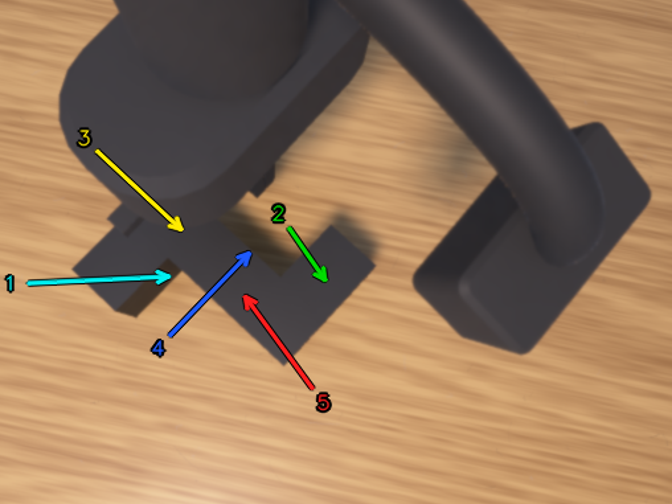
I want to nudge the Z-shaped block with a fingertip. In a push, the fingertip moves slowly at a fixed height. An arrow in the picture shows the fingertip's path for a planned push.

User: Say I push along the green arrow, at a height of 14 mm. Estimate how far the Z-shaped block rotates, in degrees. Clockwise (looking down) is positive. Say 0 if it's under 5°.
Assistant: 15
